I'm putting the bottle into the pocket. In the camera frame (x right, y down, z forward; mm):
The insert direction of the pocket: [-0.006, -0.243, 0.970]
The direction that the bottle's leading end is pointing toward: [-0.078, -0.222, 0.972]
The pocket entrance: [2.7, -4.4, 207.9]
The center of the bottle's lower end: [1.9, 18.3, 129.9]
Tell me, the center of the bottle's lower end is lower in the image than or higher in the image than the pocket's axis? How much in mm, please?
Lower, 3 mm

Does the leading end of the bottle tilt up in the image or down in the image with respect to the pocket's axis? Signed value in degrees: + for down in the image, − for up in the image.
1.2

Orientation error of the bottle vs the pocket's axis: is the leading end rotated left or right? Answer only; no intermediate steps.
Left

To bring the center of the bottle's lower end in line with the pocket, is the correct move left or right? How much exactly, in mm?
Right, 1 mm
